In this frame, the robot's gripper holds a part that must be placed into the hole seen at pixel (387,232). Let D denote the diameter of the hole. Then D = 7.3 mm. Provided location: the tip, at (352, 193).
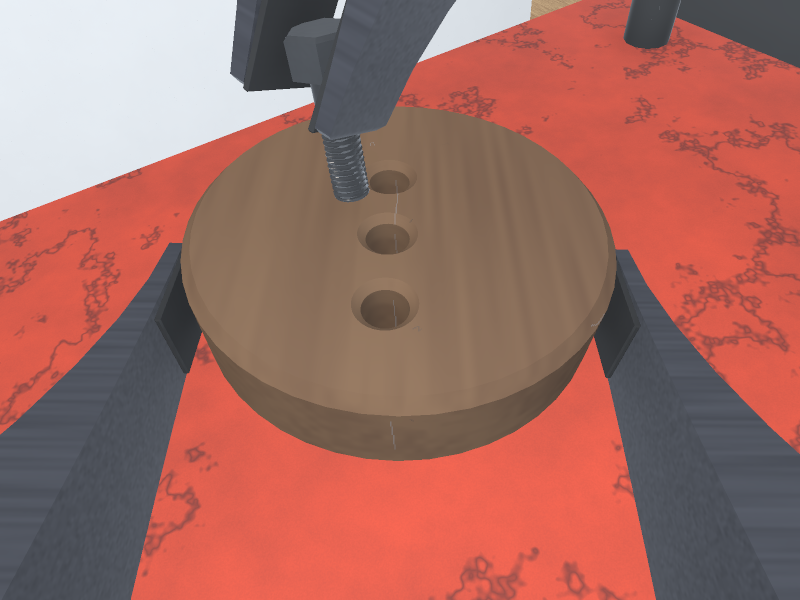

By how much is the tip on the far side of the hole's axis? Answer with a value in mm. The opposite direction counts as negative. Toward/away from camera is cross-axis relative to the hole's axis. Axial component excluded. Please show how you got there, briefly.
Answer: Tip at (352, 193), hole at (387, 232)
Gap along the axis ≈ 3.5 mm
Pushed straight in, it lands at (353, 209)
Its miss has a component of 24.2 px away from the camera
Scale that way ≈ 4.06 px/mm
Offset = 24.2 / 4.06 = 6.0 mm
Final answer: 6.0
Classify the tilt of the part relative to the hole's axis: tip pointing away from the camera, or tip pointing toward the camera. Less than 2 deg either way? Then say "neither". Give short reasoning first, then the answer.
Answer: If it were straight, the part would be seen about 51° from end-on
It's seen about 61° from end-on
Its back end leans 61 - 51 = 10° away from the camera, so its tip points toward the camera
Final answer: Toward
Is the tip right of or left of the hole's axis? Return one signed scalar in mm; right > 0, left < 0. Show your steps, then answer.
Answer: Tip at (352, 193), hole at (387, 232)
Gap along the axis ≈ 3.5 mm
Pushed straight in, it lands at (353, 209)
Its miss has a component of 33.2 px left
Scale that way ≈ 6.02 px/mm
Offset = 33.2 / 6.02 = 5.5 mm
Final answer: -5.5
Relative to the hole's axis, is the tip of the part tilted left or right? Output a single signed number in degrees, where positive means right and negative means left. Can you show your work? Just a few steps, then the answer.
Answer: Tip at (352, 193)
20 mm back along its center line: (328, 68)
If it were straight, that would be at (343, 76)
The difference has a component of 15.5 px left
At about 7.3 px/mm, that's 15.5 / 7.3 = 2.1 mm
Its back end leans asin(2.1 / 20) = 6° that way, so its tip points right
Final answer: 6
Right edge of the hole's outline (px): (409, 232)
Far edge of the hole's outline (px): (386, 217)
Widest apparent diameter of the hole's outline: 45 px
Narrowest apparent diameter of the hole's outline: 31 px
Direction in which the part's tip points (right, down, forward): [0.10, 0.75, 0.66]
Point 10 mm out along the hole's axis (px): (387, 183)
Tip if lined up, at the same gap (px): (387, 216)
